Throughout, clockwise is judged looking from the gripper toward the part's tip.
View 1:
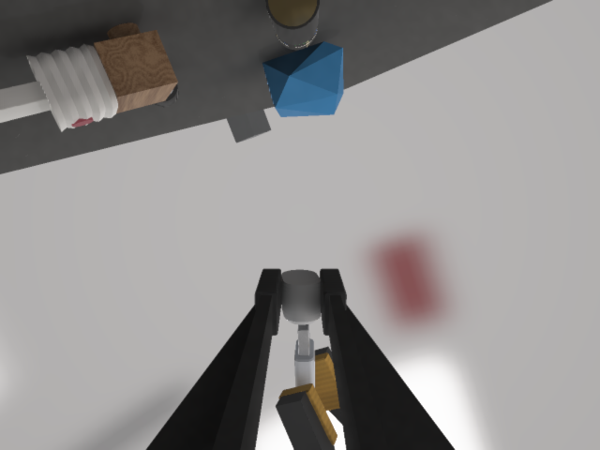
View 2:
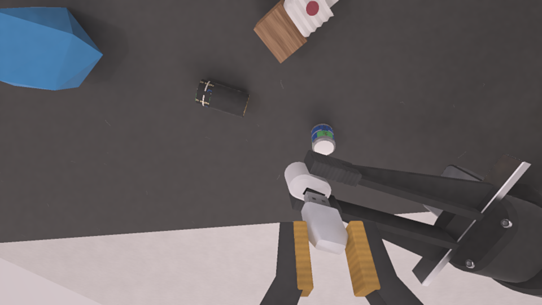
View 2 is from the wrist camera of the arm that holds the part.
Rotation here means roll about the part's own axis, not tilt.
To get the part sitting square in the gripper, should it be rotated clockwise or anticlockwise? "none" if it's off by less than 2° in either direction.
anticlockwise

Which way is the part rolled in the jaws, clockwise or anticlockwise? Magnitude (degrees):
clockwise, 17°
